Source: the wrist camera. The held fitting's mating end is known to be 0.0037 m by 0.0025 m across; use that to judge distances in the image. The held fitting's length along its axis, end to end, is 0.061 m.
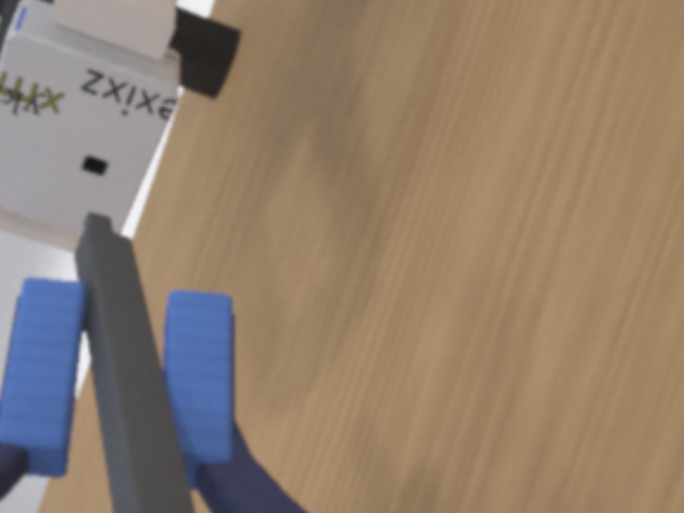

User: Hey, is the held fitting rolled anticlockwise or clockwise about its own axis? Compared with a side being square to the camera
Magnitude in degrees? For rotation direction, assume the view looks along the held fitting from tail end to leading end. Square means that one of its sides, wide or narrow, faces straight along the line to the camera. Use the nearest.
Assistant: Unclear from this view: probably between 48° clockwise and 17° clockwise. I'd look again from closer, or from another side.
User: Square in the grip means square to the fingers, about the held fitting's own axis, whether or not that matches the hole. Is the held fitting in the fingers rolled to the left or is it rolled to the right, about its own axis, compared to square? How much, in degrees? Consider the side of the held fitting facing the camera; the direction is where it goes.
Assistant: Unclear from this view: probably between 6° right and 37° right. I'd look again from closer, or from another side.
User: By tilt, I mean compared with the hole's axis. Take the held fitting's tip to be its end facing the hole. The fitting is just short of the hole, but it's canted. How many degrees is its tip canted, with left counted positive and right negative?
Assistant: +11°
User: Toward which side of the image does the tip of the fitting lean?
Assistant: Left
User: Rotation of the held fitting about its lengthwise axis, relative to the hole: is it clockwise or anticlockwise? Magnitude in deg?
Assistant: Can't tell exactly from this view: probably between 10° clockwise and 20° anticlockwise. A closer look or another angle would help.
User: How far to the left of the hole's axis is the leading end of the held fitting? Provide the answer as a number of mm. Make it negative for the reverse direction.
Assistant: -2
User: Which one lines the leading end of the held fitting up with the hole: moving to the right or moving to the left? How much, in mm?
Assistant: Left, 2 mm
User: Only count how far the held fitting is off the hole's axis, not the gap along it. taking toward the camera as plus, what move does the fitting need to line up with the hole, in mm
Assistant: -8 mm
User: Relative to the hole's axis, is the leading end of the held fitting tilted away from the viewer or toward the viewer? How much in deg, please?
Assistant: Toward, 1°
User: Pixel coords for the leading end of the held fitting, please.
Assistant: [96, 220]
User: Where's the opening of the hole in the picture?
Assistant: [94, 165]
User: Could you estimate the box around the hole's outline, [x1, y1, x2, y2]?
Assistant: [81, 154, 108, 176]
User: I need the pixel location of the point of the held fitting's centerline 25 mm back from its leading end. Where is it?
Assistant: [118, 330]
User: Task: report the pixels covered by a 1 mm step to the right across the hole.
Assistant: 5.6
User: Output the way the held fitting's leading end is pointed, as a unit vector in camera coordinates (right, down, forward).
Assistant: [-0.13, -0.65, 0.75]
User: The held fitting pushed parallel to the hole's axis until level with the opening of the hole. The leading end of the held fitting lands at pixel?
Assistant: [109, 128]
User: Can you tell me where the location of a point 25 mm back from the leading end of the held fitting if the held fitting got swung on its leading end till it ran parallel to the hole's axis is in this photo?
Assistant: [82, 323]
